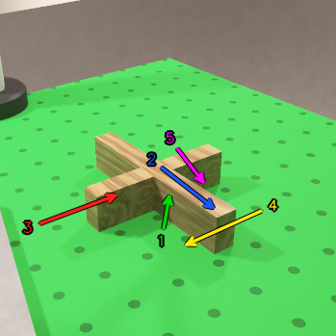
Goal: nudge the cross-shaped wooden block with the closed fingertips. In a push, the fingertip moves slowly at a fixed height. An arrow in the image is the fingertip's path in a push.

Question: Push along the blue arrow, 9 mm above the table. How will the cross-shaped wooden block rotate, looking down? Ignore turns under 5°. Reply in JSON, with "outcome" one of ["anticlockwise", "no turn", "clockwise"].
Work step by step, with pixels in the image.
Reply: The push goes from (161, 167) to (212, 207).
In the image, it goes mostly right.
The center of mass is at (156, 185). Projected to the push's height, it's at (156, 192).
The push's line passes above the center of mass.
Pushing right, above the center of mass, turns it clockwise.
Answer: {"outcome": "clockwise"}
